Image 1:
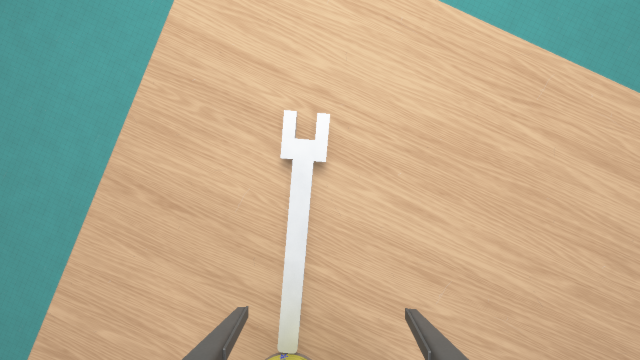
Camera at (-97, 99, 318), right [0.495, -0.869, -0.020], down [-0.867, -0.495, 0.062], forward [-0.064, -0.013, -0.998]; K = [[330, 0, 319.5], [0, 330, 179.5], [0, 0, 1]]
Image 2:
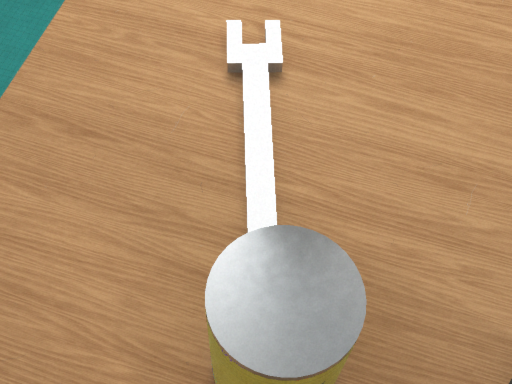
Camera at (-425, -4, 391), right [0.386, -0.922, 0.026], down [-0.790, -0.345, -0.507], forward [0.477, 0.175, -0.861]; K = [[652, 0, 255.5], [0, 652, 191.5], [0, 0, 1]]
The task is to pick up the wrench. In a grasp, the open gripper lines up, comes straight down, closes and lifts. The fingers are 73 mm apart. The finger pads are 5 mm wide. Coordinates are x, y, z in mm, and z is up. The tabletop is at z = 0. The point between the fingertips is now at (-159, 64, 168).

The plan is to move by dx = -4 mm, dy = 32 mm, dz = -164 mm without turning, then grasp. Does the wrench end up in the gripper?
Yes.

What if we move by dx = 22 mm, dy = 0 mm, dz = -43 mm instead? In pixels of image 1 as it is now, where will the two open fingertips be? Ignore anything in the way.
(284, 247) and (407, 248)

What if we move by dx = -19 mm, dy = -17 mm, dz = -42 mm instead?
(274, 318) and (396, 319)

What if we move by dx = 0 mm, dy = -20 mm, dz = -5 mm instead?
(287, 326) and (439, 328)

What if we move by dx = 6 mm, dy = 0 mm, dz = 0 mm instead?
(254, 300) and (411, 301)

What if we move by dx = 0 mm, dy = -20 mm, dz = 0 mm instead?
(286, 332) and (442, 334)

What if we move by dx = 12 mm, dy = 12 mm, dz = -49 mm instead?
(259, 248) and (378, 249)

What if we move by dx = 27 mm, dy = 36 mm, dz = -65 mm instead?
(243, 204) and (354, 205)

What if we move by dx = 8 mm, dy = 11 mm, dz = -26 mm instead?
(249, 267) and (383, 268)
